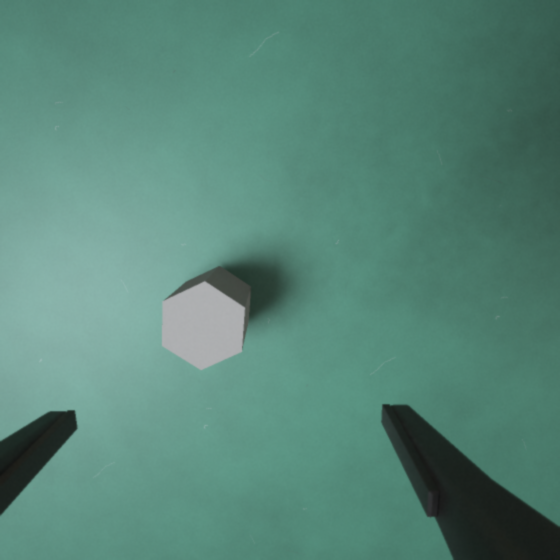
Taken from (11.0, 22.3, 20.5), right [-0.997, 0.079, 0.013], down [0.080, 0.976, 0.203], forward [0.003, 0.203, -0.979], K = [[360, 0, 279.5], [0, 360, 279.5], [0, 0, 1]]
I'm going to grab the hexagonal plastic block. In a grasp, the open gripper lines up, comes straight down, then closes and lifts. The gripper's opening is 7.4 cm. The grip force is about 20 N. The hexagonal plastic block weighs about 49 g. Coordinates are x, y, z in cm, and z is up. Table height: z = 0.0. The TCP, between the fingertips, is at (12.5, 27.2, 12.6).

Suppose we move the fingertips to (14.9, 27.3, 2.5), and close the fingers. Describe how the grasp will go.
It's held firmly, and lifts cleanly.
